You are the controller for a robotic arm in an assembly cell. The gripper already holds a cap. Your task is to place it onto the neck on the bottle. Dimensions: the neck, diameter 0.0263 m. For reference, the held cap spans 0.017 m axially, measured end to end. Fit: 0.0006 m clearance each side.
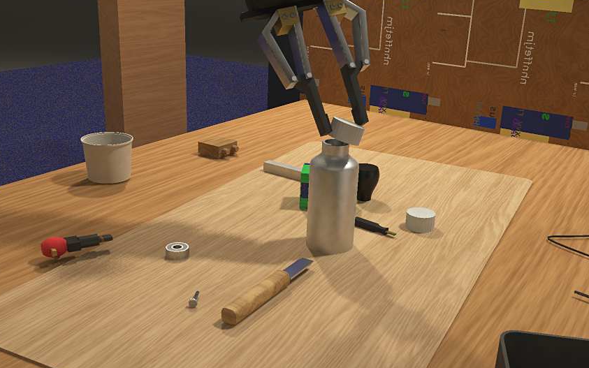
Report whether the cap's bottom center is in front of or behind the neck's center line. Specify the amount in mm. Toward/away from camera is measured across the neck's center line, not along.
Unclear from this view: probably between 15.0 mm in front and 0.0 mm. I'd look again from closer, or from another side.
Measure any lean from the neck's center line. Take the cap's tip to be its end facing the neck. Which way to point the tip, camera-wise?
Away from the camera.
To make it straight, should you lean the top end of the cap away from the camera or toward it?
toward
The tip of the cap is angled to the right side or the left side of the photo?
It is angled to the left side.
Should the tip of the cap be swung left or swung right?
It should be swung right.
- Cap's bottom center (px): [342, 139]
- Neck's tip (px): [335, 141]
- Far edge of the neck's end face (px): [336, 138]
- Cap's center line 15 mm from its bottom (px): [348, 124]
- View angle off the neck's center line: 75°
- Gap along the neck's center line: 5.1 mm
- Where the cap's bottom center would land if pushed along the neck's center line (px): [342, 144]
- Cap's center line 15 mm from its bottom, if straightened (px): [343, 124]
